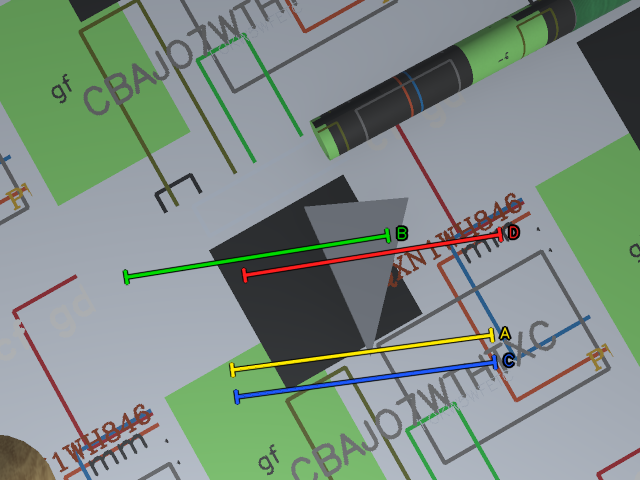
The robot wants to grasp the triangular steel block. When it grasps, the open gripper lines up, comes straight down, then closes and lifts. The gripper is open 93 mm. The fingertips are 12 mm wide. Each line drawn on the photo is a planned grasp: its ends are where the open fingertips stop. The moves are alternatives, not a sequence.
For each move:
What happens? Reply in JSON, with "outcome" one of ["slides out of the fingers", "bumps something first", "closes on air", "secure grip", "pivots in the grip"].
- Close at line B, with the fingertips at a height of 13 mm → {"outcome": "bumps something first"}
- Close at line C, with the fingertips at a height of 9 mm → {"outcome": "closes on air"}
